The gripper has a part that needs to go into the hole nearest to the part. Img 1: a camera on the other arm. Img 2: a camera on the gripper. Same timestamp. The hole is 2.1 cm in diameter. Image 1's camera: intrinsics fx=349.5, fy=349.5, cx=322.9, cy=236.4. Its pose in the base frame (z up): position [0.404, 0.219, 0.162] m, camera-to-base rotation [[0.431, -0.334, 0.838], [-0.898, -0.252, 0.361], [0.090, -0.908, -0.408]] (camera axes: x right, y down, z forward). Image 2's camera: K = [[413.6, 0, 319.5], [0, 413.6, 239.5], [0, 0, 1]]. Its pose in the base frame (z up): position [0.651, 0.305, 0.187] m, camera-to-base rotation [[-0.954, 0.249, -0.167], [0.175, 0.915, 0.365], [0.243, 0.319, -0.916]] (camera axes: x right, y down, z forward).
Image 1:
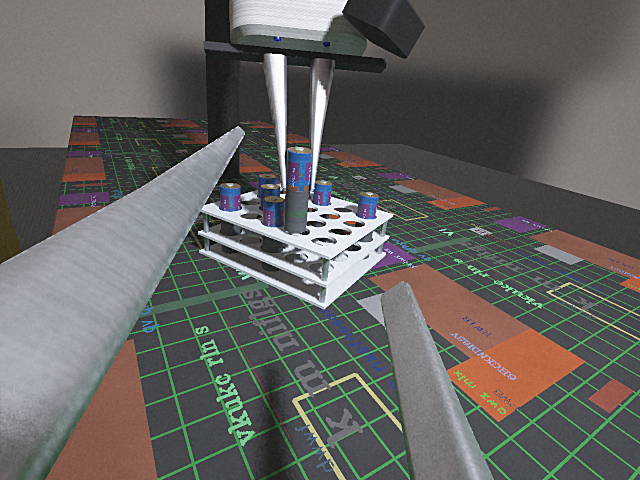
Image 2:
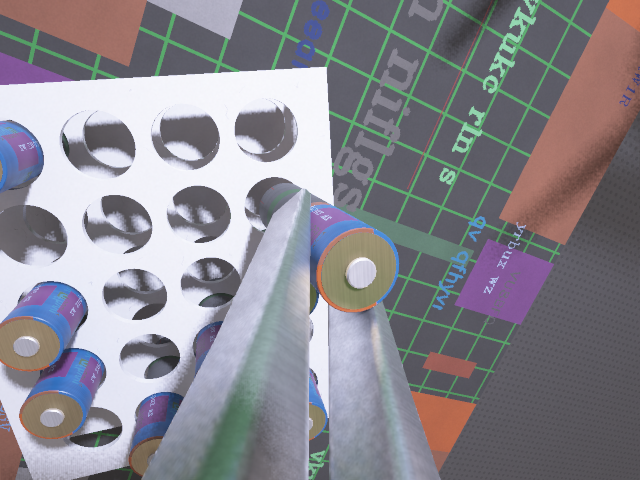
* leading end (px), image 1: [295, 228]
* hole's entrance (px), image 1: [297, 231]
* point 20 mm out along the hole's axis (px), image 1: [299, 208]
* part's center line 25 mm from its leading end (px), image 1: [296, 200]
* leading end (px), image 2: [285, 209]
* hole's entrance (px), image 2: [274, 206]
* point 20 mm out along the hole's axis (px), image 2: [283, 222]
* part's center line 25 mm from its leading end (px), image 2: [305, 225]
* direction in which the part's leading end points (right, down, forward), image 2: [-0.31, -0.26, 0.91]
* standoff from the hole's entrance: 3.3 mm
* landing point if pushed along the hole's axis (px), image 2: [283, 206]
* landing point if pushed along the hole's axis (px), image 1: [294, 232]
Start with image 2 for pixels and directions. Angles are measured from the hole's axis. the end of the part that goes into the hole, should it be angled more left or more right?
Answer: right
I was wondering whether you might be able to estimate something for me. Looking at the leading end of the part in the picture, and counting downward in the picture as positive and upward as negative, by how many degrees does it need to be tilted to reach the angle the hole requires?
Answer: -3°
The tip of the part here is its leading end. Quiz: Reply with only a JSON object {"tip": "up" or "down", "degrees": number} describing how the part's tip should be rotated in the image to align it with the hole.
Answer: {"tip": "up", "degrees": 3}
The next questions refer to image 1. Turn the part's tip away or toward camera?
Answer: toward
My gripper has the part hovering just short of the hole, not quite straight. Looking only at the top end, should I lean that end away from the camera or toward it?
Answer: Away from the camera.
